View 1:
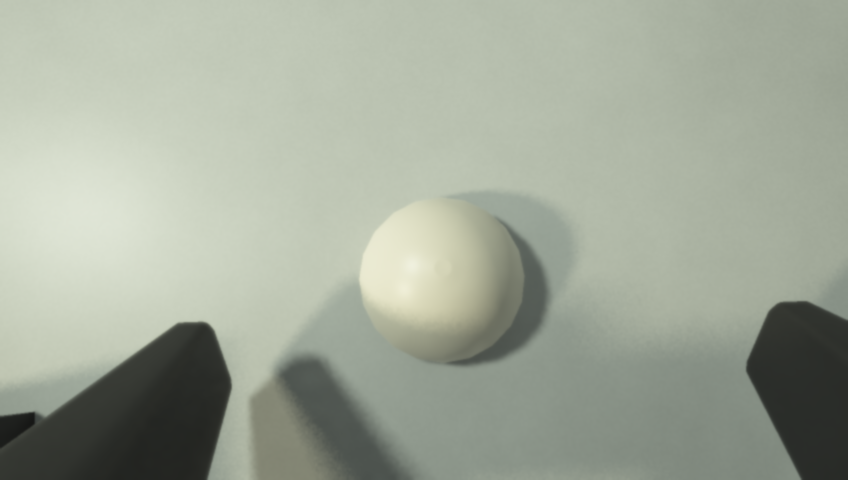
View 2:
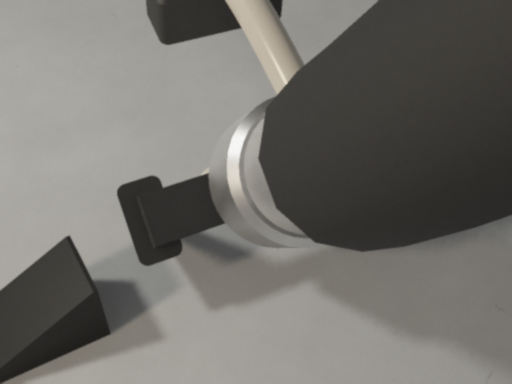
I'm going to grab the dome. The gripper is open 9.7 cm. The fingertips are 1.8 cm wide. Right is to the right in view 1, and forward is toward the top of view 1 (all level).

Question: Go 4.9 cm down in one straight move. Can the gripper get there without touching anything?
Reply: No
